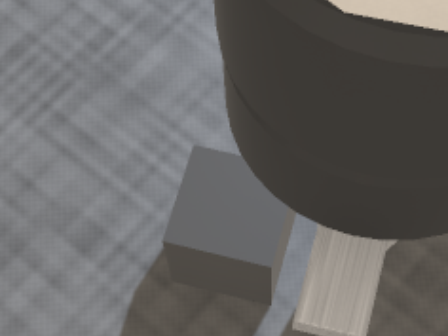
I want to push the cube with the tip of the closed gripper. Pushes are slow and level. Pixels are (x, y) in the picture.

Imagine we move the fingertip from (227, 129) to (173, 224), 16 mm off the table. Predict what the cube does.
It slides, and turns counterclockwise by about 55° (seen from above).
